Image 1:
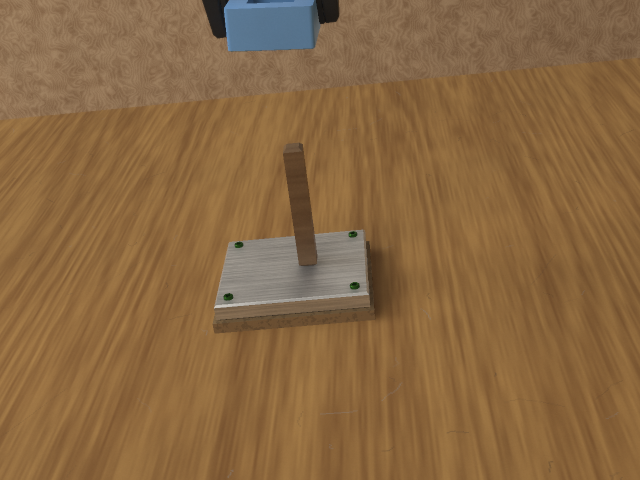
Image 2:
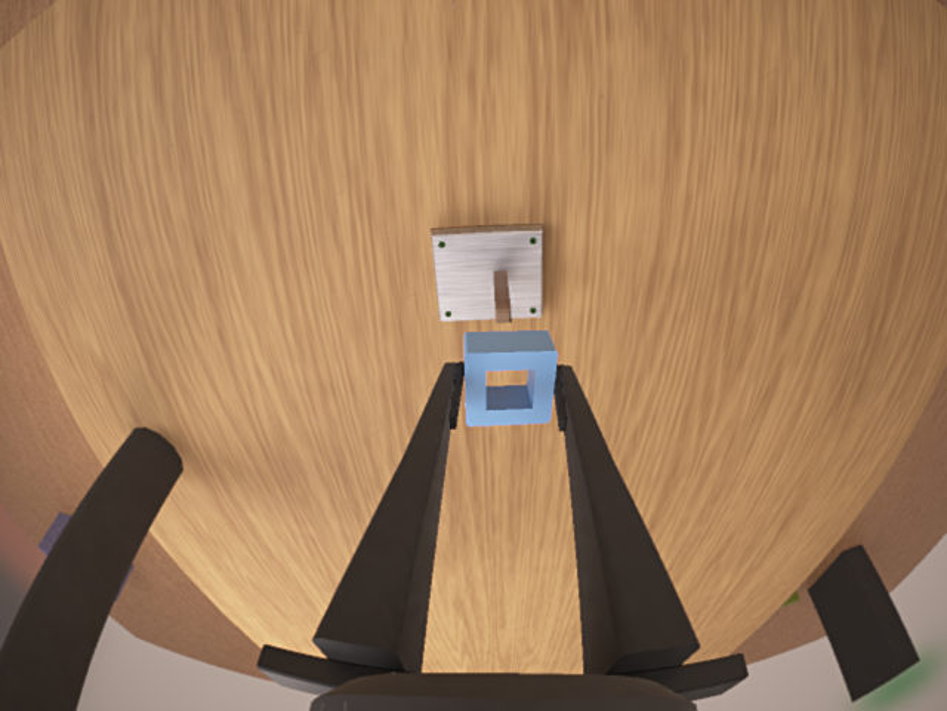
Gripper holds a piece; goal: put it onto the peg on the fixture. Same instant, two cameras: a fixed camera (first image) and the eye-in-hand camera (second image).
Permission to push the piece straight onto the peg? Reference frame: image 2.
Not yet. Tilt the piece's back end 3.4° left, pivoting on its leading end. Twist it 2.8° counterclockwise, as seen from its back end. Then guide it straight on.
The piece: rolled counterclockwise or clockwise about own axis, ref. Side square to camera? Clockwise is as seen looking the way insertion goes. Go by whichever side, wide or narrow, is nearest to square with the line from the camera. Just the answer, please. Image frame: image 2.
Clockwise
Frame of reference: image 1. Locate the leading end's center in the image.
(275, 38)
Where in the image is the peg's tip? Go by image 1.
(292, 145)
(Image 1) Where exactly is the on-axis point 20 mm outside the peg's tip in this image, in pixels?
(285, 97)
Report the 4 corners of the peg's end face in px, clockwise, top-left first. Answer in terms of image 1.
(286, 143), (299, 142), (298, 147), (285, 148)
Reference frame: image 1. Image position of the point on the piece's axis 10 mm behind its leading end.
(273, 11)
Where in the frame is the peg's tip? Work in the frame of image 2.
(503, 317)
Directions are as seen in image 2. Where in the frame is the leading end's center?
(505, 367)
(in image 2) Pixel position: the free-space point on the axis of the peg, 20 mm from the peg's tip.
(505, 338)
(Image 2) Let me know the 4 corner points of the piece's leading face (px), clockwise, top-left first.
(463, 331), (549, 329), (543, 398), (465, 401)
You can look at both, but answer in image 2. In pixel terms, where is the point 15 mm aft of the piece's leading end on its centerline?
(510, 390)
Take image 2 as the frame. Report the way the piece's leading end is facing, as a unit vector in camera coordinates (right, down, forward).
[-0.06, -0.53, 0.85]
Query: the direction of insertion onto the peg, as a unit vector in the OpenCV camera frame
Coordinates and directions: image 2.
[0.00, -0.53, 0.85]
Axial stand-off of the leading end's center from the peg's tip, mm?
43.2 mm
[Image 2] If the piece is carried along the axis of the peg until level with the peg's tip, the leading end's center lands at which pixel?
(501, 316)
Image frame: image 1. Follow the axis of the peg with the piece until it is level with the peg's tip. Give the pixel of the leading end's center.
(290, 145)
